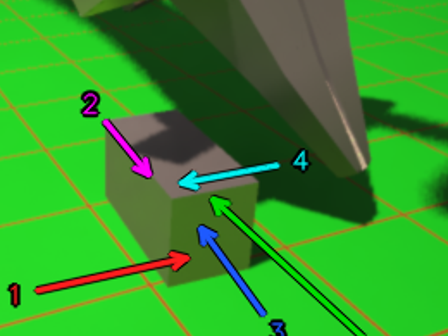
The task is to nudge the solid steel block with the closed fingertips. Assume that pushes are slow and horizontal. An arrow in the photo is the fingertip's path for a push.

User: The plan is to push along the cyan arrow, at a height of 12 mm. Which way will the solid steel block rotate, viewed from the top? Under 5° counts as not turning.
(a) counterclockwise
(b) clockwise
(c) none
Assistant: a
